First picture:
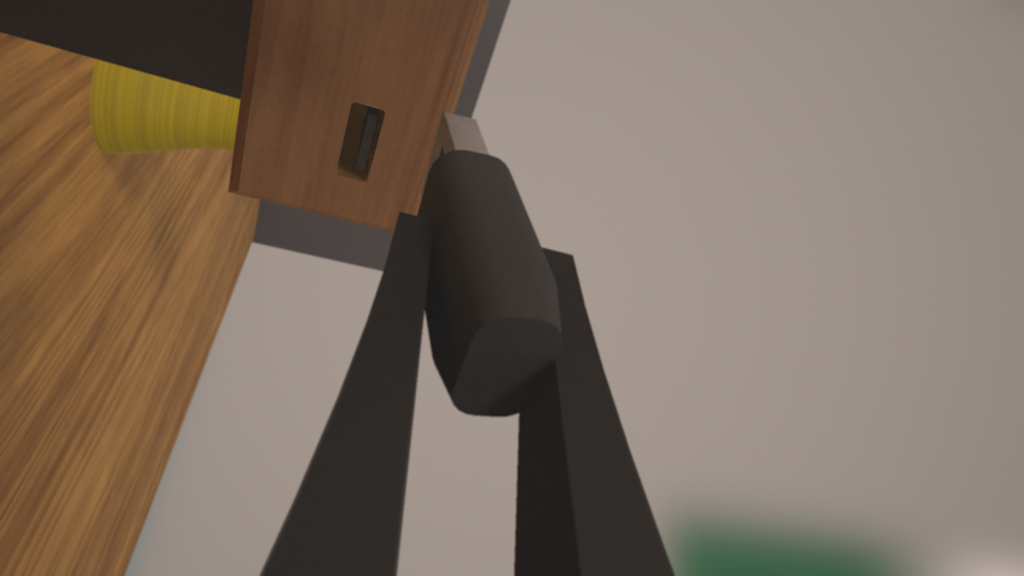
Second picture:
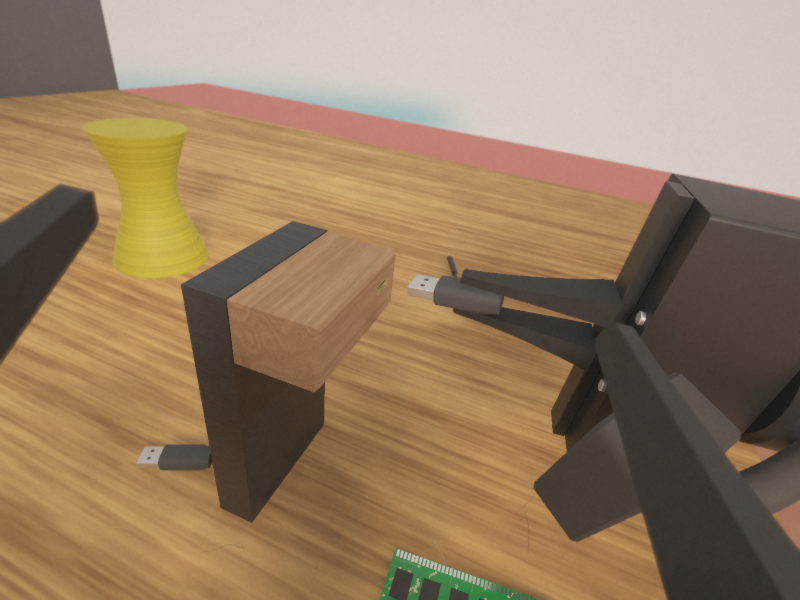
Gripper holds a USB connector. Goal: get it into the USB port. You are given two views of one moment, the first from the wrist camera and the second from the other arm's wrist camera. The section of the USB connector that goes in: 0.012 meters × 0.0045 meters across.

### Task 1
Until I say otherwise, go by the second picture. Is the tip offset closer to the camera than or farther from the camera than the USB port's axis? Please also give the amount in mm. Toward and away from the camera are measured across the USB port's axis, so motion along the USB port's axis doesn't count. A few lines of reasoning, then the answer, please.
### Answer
The second picture: tip at (411, 284), USB port at (382, 286)
The first picture: tip at (447, 157), USB port at (359, 143)
Let g be the gap along the axis, d the offset away from the second picture's camera, and s the offset downward in the second picture
s ≈ -4.2 mm
In the second picture it looks 12.0 mm out along the axis: 0.95 g + 0.3 d = 12.0
In the first picture it looks -0.7 mm out along the axis: 0.43 g + 0.74 d - 0.51 s = -0.7
Solving: g = 17.0 mm, d = -13.7 mm
So: Closer, 13.7 mm

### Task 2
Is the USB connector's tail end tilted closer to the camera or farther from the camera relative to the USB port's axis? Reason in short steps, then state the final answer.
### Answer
If it were straight, the USB connector would be seen about 76° from end-on
It's seen about 73° from end-on
Its tail end leans 76 - 73 = 3° closer to the camera, so its tip points farther from the camera
So: Closer

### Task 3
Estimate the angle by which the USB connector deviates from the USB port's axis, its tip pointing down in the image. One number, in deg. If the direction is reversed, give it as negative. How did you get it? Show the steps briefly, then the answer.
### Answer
Tip at (411, 284)
30 mm back along its center line: (479, 297)
If it were straight, that would be at (478, 303)
The difference has a component of 6.0 px up in the image
At about 2.4 px/mm, that's 6.0 / 2.4 = 2.5 mm
Its tail end leans asin(2.5 / 30) = 5° that way, so its tip points down in the image
So: 5

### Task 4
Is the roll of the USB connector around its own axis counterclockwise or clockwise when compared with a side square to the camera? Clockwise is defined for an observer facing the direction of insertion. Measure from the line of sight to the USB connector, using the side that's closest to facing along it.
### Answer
Counterclockwise

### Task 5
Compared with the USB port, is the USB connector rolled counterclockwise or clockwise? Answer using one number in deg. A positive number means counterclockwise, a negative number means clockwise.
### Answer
2
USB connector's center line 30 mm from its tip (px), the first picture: (487, 302)
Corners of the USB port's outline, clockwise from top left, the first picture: (352, 101), (385, 111), (367, 182), (335, 174)
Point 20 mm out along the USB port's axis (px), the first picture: (348, 209)
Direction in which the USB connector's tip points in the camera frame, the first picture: [-0.20, -0.62, 0.76]
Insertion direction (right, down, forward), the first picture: [-0.11, -0.60, 0.79]
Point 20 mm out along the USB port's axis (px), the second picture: (422, 297)
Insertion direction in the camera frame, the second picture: [-0.93, -0.27, 0.25]
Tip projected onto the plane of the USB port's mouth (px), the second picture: (376, 274)
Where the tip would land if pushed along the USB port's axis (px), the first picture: (444, 107)

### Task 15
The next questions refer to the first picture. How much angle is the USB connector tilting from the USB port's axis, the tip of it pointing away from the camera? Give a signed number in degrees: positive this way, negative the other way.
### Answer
-1

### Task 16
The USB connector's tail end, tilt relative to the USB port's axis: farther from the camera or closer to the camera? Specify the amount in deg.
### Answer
Farther, 1 deg
